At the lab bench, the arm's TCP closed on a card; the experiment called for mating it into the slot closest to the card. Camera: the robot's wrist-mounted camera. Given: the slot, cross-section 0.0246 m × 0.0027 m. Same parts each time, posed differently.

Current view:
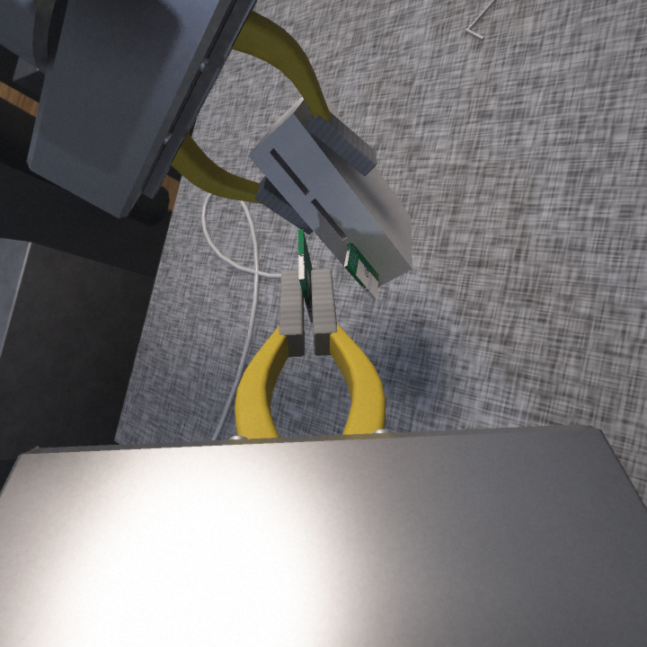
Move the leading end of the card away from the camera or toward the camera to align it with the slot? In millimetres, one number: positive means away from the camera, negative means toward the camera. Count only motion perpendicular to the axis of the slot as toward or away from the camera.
-4.0

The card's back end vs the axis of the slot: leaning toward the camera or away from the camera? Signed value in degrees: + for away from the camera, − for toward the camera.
2

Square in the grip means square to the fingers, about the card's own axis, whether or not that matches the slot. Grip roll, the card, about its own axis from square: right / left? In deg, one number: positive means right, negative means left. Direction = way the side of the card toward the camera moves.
-8
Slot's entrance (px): [329, 220]

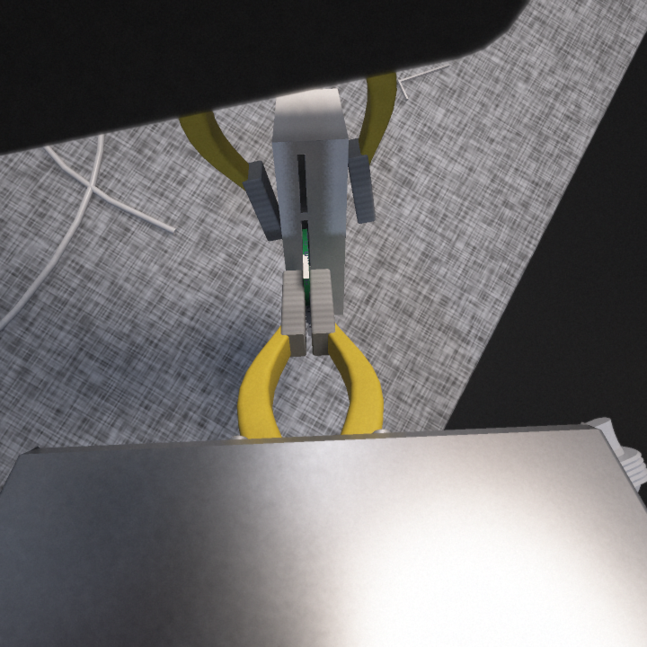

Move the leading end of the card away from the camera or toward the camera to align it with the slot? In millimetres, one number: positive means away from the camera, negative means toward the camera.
0.0

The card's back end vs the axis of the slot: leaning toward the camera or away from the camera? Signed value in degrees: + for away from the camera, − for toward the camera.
0

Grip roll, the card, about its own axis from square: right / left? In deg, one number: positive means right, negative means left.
0
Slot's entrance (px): [306, 244]

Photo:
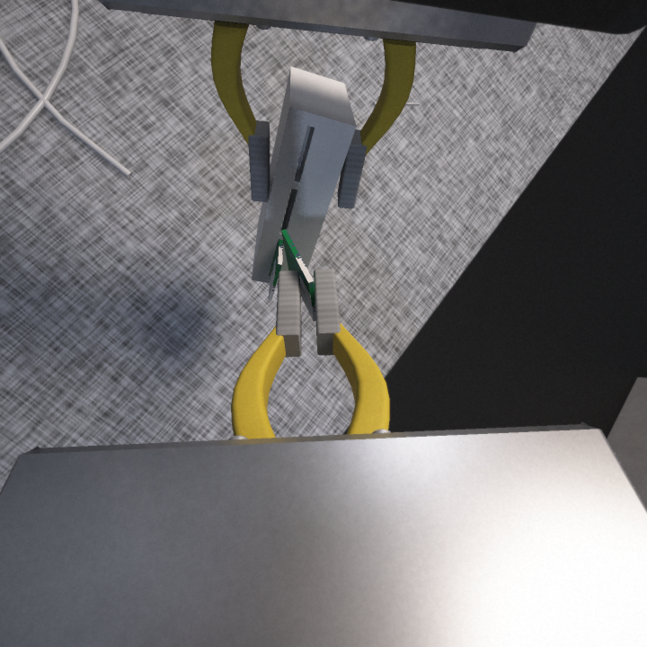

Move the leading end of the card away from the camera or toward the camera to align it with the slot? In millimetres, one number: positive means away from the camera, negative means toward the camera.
-2.1

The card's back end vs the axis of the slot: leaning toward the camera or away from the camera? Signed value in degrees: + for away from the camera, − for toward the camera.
4

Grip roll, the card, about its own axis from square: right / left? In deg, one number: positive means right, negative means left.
-3
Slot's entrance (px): [288, 212]
